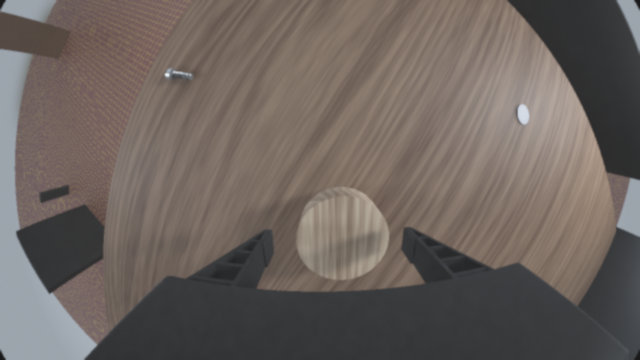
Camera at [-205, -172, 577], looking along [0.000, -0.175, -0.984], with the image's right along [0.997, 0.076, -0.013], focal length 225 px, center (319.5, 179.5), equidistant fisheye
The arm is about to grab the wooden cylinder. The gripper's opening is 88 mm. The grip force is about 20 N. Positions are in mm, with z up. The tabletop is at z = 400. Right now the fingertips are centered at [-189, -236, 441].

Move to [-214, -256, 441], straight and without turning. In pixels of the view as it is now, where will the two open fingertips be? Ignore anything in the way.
[241, 261] and [364, 262]

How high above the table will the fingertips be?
41 mm

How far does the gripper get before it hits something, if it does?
All the way

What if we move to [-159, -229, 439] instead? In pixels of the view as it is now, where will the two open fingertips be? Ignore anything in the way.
[319, 233] and [440, 227]

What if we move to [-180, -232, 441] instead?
[287, 236] and [416, 233]

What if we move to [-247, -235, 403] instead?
[219, 212] and [319, 214]

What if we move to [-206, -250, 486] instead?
[228, 292] and [394, 294]

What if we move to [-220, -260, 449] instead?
[230, 268] and [356, 272]

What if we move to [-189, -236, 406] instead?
[282, 222] and [388, 220]
